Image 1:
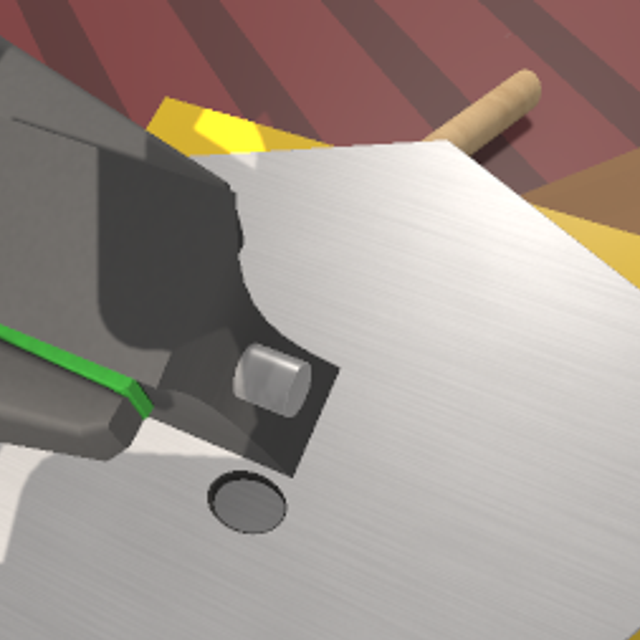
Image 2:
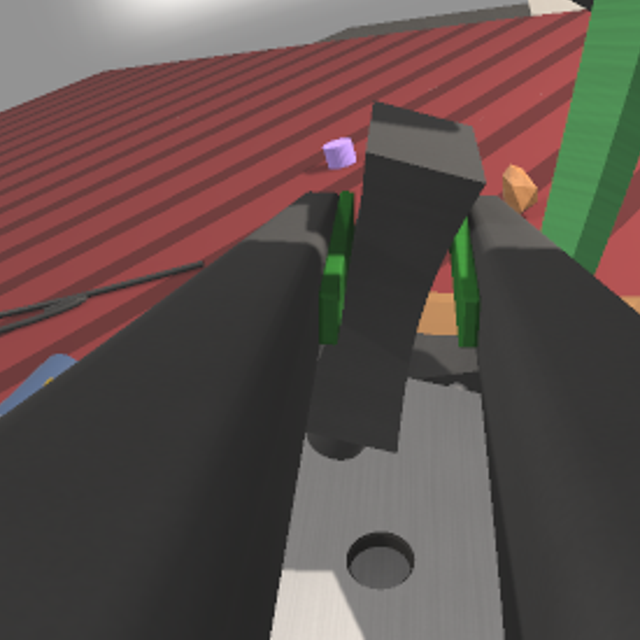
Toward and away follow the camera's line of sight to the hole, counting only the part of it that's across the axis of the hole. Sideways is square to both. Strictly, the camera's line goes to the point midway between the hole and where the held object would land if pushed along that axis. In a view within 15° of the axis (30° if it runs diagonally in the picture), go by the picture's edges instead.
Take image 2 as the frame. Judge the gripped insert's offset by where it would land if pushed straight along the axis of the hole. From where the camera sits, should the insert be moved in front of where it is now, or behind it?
in front
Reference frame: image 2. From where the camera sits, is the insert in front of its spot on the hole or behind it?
behind
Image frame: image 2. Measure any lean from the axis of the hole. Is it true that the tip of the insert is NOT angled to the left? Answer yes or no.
no
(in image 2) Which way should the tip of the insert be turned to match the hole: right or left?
Right
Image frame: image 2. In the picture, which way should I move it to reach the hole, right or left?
right
